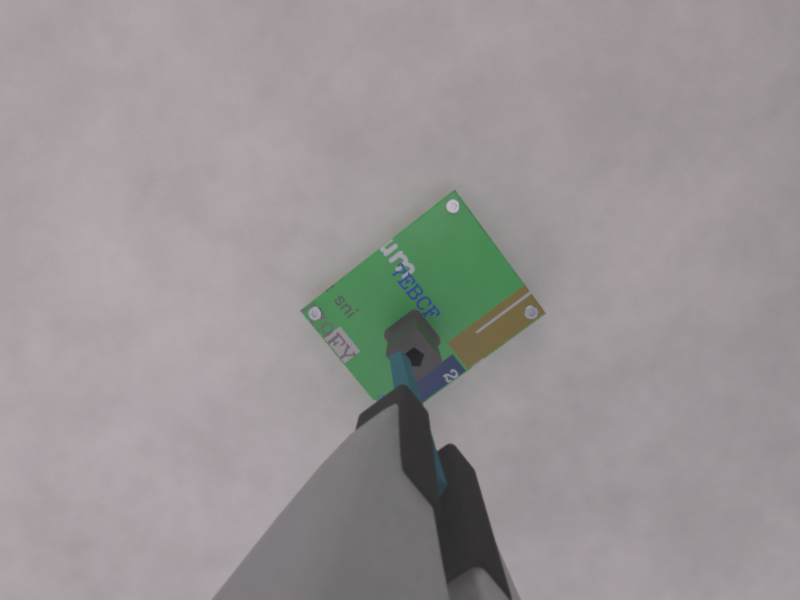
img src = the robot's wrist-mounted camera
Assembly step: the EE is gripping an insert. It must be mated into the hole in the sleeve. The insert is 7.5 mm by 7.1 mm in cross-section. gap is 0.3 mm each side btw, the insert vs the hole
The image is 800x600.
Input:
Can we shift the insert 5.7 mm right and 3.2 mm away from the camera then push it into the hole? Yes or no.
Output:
No. Tilt the insert's rear end 4° left and 2° towards the camera, pivoting on its leading end. Twist it 11° counterclockwise, as seen from its rear end. Then make that move, and push it straight in.
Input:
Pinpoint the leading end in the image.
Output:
(398, 360)
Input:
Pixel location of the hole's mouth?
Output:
(413, 357)
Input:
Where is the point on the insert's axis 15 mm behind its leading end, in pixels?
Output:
(402, 375)
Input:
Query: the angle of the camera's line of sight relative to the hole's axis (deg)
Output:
16
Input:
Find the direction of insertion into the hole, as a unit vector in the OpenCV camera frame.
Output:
[0.01, -0.15, 0.99]
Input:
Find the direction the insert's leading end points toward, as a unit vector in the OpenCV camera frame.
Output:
[-0.07, -0.18, 0.98]
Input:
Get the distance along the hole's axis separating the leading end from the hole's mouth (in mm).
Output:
14.2
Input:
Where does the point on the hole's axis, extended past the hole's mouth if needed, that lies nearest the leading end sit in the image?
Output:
(414, 369)
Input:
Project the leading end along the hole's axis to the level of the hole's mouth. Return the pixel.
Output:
(399, 350)
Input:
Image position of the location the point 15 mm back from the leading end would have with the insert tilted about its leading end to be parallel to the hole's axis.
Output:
(398, 374)
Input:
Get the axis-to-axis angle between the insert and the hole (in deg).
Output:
5
